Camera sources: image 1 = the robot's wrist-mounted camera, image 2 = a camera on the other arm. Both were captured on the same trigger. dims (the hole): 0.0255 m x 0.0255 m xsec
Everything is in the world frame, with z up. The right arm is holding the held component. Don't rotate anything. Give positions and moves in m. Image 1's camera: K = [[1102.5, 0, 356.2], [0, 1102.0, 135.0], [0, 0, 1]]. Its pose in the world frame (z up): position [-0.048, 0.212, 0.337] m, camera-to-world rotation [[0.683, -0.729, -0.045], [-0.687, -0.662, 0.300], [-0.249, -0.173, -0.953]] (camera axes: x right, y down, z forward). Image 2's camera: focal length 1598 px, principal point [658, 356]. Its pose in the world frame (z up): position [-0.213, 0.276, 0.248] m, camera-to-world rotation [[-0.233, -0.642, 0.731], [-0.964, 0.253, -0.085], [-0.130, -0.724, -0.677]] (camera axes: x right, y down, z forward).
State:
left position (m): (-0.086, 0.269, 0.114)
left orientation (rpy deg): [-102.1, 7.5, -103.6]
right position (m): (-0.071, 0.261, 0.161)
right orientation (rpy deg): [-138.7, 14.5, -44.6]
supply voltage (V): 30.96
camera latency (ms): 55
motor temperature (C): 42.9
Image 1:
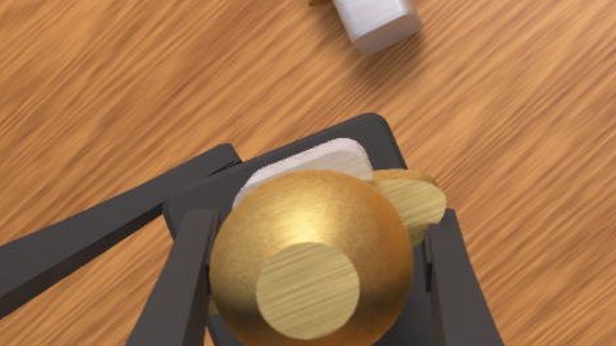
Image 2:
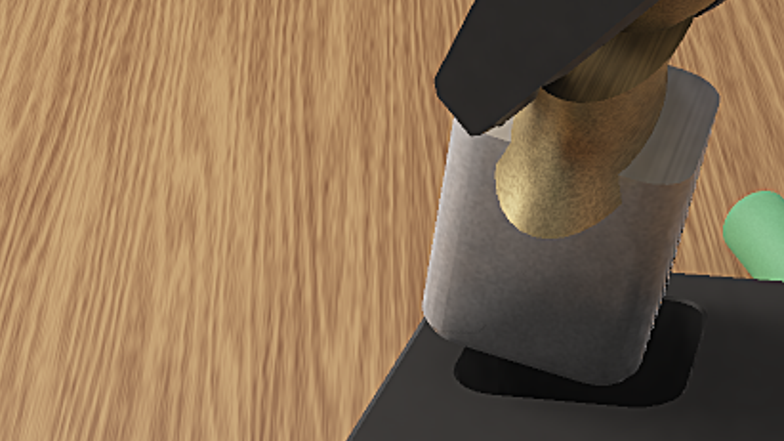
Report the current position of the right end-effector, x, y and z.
(-0.071, 0.261, 0.161)
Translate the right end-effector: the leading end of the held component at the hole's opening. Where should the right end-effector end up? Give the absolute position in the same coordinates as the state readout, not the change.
(-0.075, 0.258, 0.157)
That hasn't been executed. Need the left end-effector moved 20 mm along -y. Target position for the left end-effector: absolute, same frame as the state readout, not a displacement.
(-0.086, 0.249, 0.114)
